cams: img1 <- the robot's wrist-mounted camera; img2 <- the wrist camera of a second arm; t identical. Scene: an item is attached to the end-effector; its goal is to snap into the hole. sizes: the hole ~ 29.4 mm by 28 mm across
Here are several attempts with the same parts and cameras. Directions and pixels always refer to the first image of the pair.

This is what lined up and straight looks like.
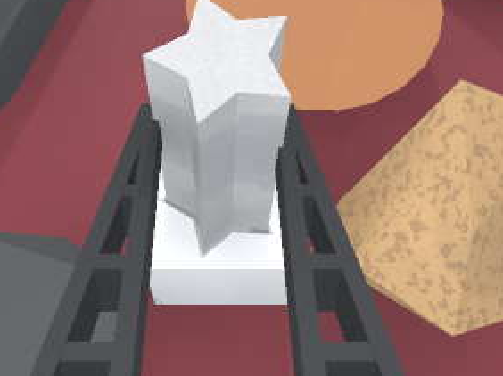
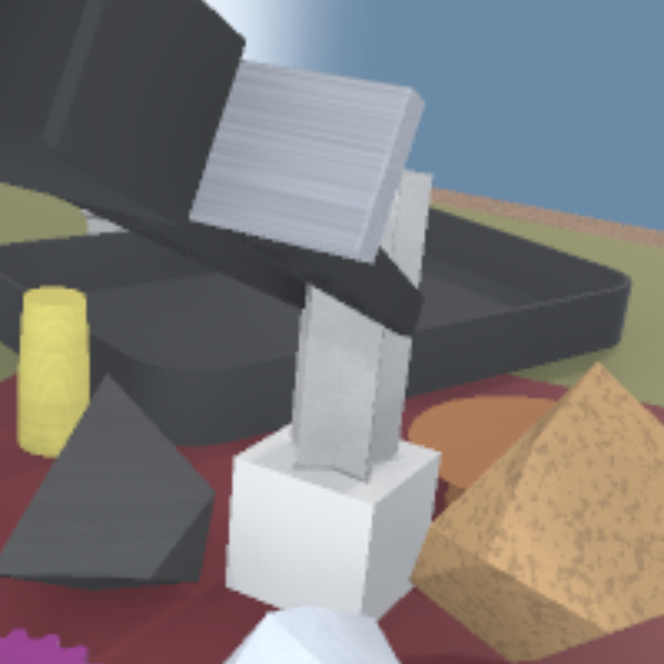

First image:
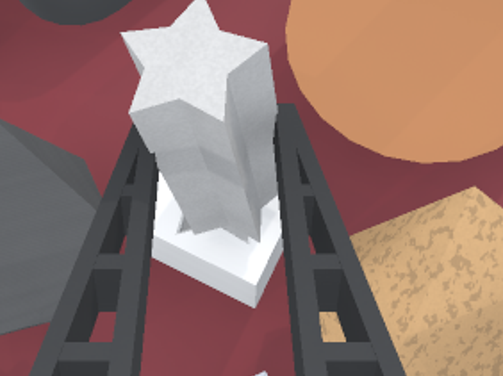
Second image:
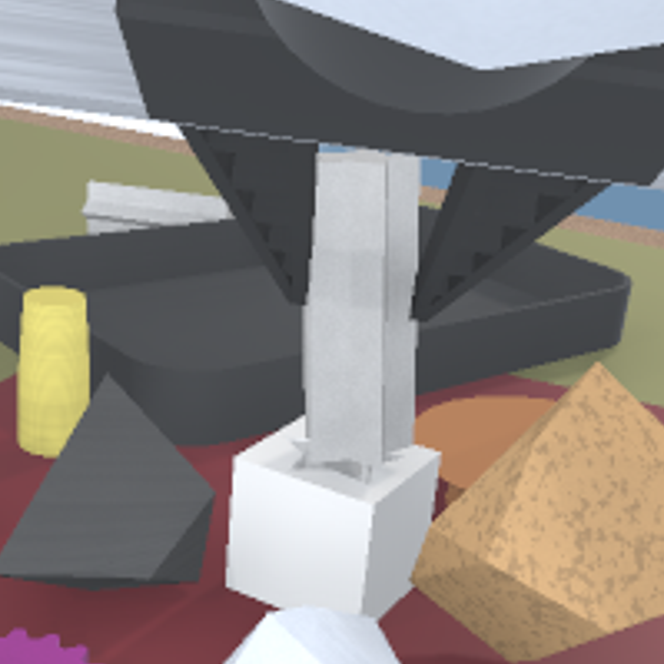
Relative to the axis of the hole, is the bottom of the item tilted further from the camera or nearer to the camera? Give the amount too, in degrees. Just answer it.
nearer, 4°
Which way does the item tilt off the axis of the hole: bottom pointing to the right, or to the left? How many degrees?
right, 5°
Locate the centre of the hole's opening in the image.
[220, 190]
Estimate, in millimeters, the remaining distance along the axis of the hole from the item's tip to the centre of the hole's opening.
3.5 mm

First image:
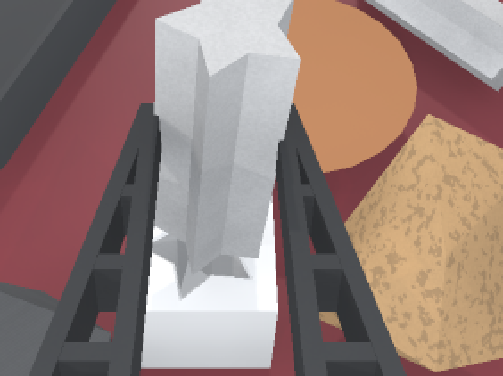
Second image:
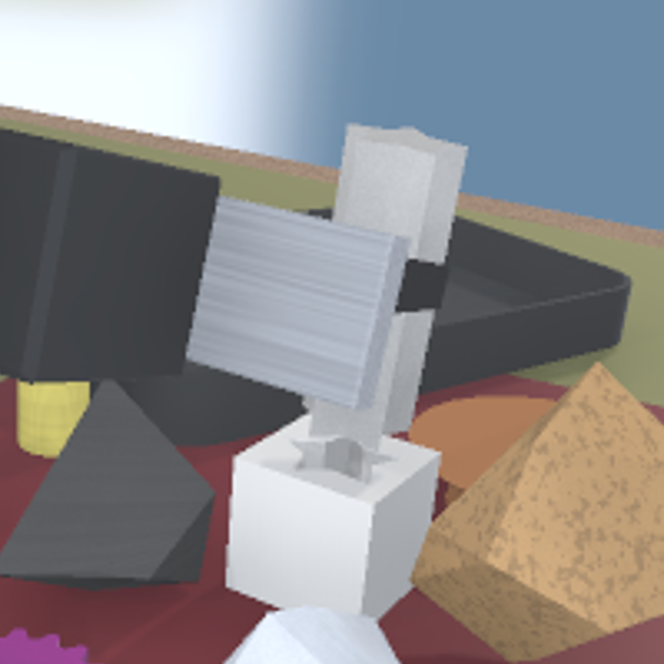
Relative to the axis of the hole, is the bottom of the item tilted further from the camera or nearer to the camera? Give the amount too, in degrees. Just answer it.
0°
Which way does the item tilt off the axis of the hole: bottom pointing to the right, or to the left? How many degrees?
left, 4°
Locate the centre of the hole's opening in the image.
[201, 245]
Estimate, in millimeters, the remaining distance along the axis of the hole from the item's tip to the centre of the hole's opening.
9.0 mm

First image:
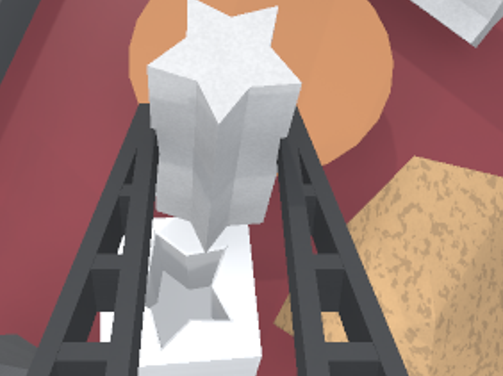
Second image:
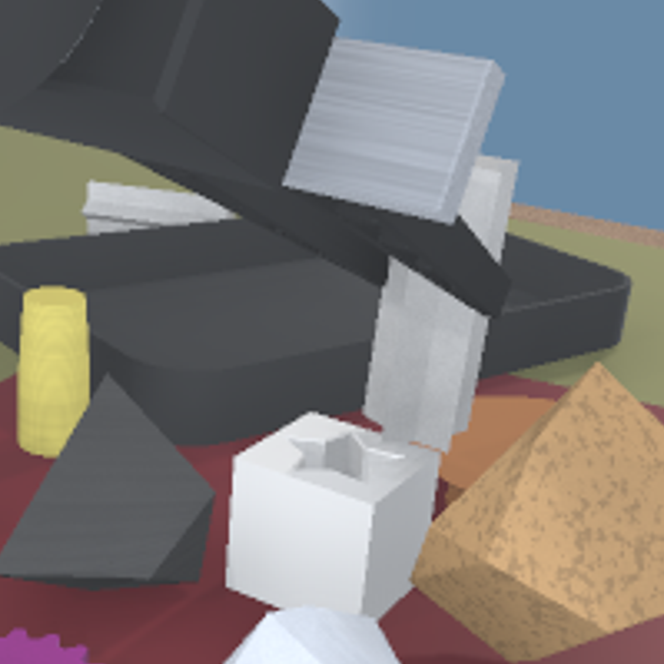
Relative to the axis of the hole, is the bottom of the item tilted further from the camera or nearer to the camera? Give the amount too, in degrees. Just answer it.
0°
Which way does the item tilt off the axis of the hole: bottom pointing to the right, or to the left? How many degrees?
left, 2°
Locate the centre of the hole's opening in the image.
[177, 286]
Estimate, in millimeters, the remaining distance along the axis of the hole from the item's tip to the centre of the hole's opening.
3.0 mm

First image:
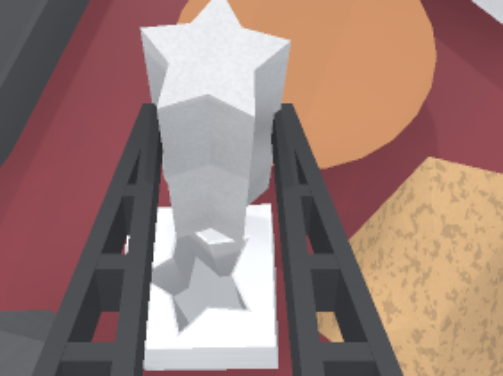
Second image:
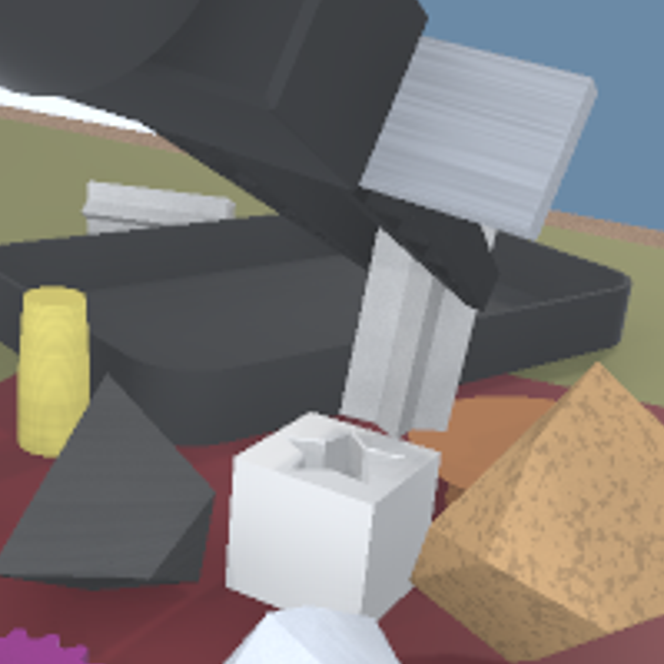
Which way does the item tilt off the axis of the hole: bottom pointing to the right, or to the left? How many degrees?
left, 5°
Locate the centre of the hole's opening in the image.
[198, 274]
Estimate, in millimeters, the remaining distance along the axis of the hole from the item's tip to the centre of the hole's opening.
6.2 mm
